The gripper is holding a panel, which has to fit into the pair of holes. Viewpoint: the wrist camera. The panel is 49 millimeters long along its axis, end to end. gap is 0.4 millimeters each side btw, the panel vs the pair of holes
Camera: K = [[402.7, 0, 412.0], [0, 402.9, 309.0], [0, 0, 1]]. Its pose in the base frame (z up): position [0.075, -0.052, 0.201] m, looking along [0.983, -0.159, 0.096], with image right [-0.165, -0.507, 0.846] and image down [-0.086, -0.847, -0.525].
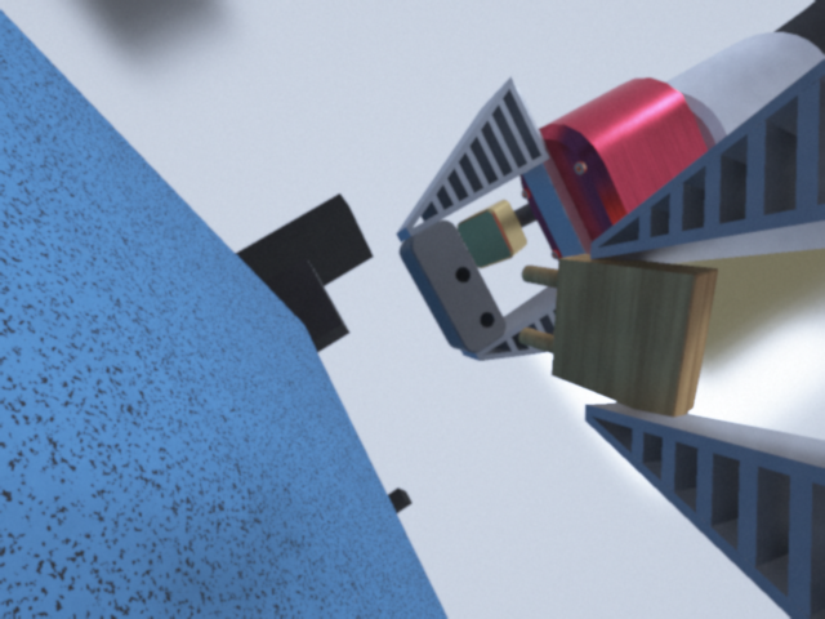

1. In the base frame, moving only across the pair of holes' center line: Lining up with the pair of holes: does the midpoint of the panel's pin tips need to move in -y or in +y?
+y

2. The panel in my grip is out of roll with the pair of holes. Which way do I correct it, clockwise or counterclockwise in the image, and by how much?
Counterclockwise, by 22°.

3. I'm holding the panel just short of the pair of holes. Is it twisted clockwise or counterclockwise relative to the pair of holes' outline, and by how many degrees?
Clockwise, 22 degrees.

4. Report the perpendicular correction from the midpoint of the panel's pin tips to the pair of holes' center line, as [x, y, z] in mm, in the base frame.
[0.0, 3.7, 0.0]

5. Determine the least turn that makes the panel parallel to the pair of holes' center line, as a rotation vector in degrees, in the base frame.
[-3, -8, -19]

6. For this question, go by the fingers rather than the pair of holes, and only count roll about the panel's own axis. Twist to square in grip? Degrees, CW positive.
+14°

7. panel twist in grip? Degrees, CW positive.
-14°

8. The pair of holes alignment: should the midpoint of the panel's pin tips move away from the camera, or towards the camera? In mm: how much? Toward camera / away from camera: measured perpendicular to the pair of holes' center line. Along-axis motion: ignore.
towards, 2 mm

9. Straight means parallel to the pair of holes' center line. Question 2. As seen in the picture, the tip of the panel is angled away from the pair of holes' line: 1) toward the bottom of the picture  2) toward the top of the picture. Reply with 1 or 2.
2

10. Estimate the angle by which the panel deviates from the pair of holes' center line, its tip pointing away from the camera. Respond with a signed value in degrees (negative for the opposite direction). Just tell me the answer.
-17

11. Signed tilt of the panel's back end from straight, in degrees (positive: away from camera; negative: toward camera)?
+17°
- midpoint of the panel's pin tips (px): (524, 304)
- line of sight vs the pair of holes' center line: 26°
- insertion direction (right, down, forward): [-0.30, 0.00, 0.95]
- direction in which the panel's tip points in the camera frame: [-0.56, -0.21, 0.80]
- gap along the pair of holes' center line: 31 mm
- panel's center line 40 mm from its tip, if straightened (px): (625, 303)
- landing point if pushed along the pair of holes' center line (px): (479, 305)
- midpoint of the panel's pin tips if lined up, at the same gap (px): (519, 295)
